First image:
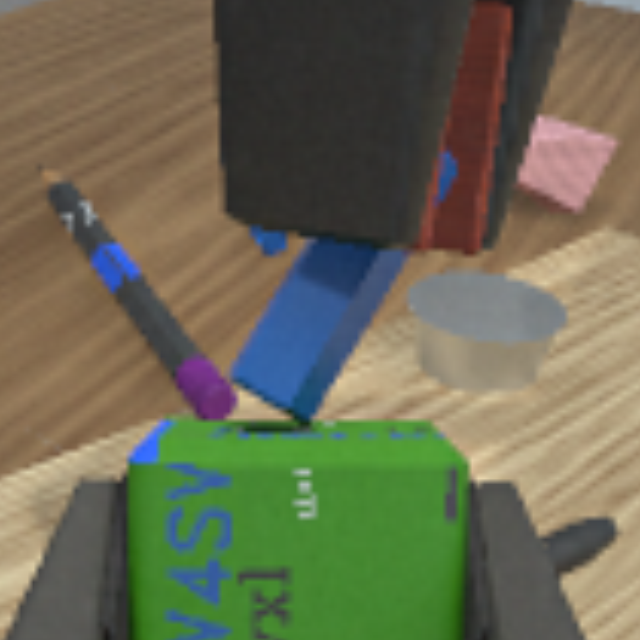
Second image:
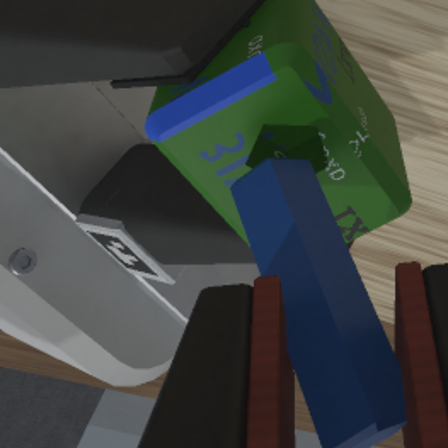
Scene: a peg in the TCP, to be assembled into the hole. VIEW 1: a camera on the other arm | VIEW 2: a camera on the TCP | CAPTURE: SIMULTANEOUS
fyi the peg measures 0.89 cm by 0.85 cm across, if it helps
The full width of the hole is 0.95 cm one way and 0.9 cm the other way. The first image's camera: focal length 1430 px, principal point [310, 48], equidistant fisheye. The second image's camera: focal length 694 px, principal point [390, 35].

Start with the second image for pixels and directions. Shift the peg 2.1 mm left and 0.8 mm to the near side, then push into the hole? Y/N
No. That move goes the wrong way. Swing the peg's rear end 21° left and 23° to the near side, pivoting on its tip. Twist it 28° counterclockwise, as seen from its rear end. Shift the peg 2.1 mm right and 0.8 mm to the near side. Then guide it straight in.
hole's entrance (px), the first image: [268, 427]
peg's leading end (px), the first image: [263, 401]
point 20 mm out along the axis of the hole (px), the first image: [271, 208]
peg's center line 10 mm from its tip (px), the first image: [320, 306]
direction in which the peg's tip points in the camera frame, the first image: [-0.51, 0.83, -0.24]
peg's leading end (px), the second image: [268, 175]
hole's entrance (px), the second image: [288, 154]
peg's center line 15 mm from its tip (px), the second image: [319, 302]
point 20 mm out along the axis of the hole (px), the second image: [285, 294]
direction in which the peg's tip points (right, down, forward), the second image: [-0.42, -0.73, 0.54]
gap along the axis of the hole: 2.6 mm
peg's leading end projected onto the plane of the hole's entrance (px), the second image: [269, 160]
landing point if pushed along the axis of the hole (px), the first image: [262, 430]
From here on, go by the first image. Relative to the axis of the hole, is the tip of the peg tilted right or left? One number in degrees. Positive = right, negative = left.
-30
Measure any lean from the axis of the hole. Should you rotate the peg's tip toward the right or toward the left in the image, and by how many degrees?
Toward the right, 30°
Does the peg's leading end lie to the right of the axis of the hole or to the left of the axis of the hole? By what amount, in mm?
0.5 mm left
